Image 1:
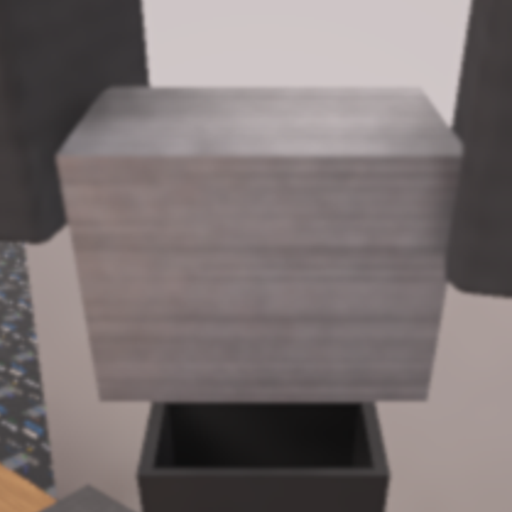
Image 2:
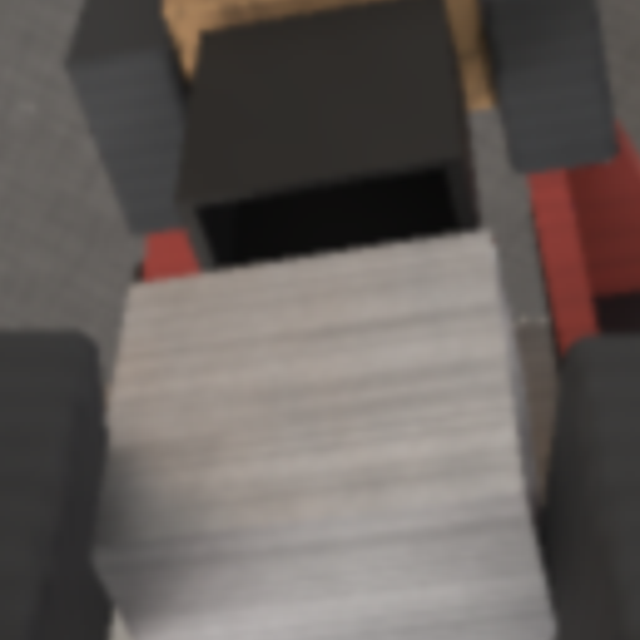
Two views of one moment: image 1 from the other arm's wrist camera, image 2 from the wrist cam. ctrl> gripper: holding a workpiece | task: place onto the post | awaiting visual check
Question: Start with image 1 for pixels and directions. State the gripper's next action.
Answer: It's lined up and straight, so push it straight on.
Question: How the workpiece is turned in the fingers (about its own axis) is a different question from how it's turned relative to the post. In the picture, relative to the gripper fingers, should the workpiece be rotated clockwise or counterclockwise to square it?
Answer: It should be rotated clockwise.
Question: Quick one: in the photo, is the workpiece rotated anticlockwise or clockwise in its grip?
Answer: It's rotated anticlockwise in its grip.
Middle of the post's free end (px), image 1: (263, 426)
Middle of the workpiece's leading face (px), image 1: (263, 346)
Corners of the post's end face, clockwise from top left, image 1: (154, 385), (372, 385), (391, 474), (135, 474)
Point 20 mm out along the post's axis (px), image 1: (263, 192)
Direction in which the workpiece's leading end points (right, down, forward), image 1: [0.00, 0.84, 0.55]
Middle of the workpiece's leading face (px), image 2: (331, 329)
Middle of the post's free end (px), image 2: (333, 237)
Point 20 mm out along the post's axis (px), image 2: (330, 514)
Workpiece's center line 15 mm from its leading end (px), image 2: (329, 561)
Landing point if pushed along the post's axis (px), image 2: (332, 235)
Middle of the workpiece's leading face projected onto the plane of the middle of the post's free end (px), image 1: (263, 424)
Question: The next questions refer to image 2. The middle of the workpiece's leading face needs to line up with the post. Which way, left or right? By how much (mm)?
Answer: 0.0 mm
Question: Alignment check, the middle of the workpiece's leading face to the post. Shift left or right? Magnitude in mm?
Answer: 0.0 mm
